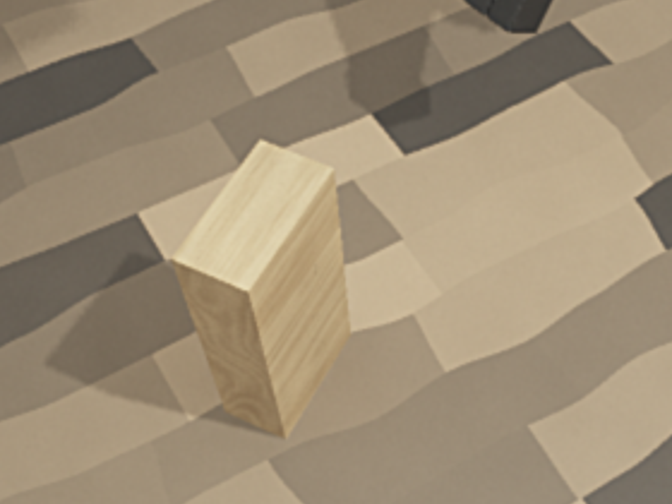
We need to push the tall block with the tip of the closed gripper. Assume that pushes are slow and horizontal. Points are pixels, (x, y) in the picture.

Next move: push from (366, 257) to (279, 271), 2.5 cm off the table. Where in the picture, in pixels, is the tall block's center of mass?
(274, 302)

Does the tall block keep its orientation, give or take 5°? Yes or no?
No
